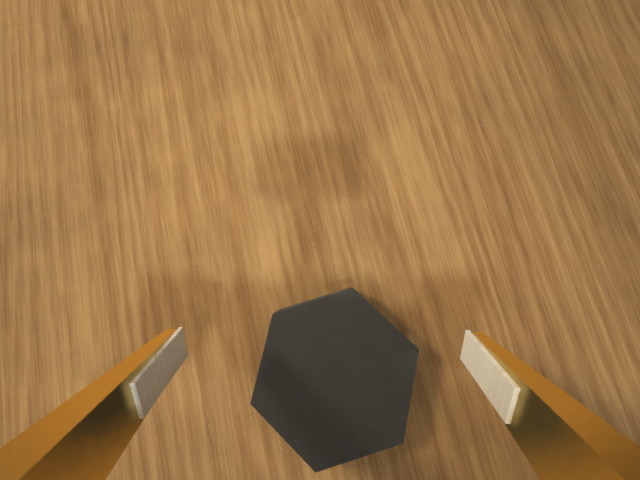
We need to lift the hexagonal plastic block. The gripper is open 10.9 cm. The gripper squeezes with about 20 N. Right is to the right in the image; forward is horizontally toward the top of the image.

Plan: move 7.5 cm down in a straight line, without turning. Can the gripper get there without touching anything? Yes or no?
No
